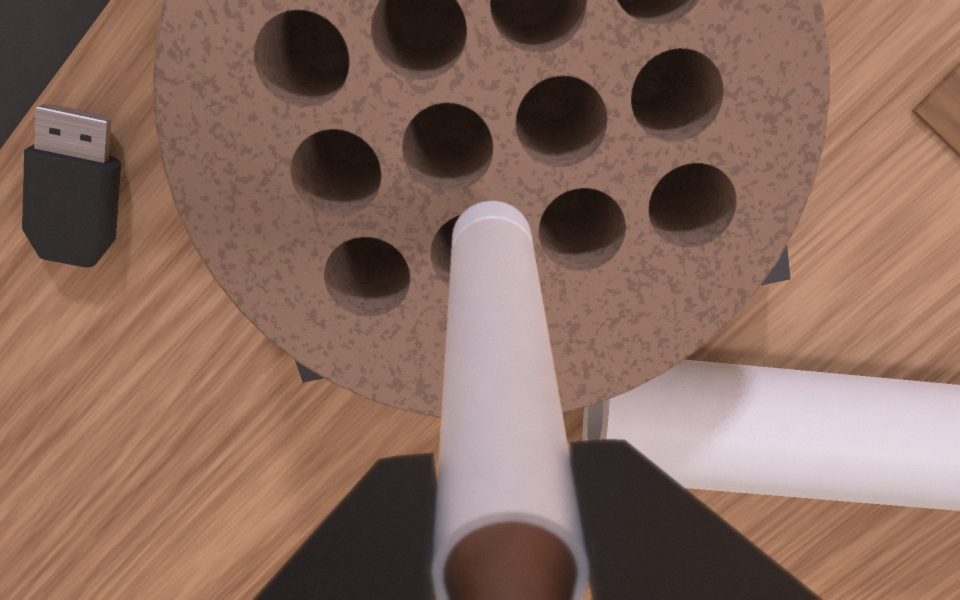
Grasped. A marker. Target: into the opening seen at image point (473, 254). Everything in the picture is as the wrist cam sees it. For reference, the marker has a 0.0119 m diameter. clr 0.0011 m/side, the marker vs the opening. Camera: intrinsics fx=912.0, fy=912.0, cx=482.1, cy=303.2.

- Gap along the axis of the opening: 8.4 mm

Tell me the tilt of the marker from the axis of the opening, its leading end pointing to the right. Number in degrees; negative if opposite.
1
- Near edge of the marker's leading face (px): (490, 205)
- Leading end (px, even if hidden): (491, 236)
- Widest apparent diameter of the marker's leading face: 65 px
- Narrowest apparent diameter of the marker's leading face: 61 px

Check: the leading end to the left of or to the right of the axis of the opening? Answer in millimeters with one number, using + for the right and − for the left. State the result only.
3.0

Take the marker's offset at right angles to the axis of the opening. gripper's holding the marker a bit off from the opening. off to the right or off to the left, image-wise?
to the right
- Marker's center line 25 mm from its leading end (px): (495, 303)
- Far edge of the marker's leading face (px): (493, 266)
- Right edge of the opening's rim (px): (517, 251)
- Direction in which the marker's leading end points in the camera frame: [-0.01, -0.41, 0.91]

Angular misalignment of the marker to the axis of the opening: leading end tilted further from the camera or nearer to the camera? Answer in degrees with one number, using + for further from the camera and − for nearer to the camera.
0
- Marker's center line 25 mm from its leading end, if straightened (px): (497, 302)
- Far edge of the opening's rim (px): (476, 293)

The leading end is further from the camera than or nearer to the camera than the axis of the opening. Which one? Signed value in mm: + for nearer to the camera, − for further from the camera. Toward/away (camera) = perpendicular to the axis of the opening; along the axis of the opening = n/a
5.8

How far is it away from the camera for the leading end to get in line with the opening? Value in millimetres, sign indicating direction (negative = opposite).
5.8
